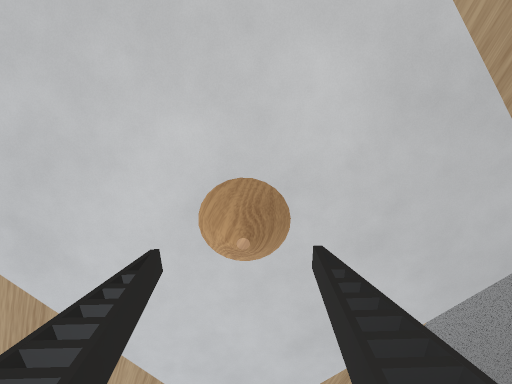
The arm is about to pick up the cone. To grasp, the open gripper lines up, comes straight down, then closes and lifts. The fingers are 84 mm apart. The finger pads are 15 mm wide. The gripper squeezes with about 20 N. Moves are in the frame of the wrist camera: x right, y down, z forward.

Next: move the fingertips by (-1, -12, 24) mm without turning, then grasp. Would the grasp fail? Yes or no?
Yes

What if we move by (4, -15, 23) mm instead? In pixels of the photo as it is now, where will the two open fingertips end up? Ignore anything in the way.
(181, 227) and (310, 224)

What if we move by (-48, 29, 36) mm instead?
(113, 287) and (233, 284)

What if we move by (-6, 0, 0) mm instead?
(150, 260) and (301, 256)

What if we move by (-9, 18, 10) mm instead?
(152, 286) and (293, 282)

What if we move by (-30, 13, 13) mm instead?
(121, 275) and (259, 272)

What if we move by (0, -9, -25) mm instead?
(139, 255) and (325, 250)
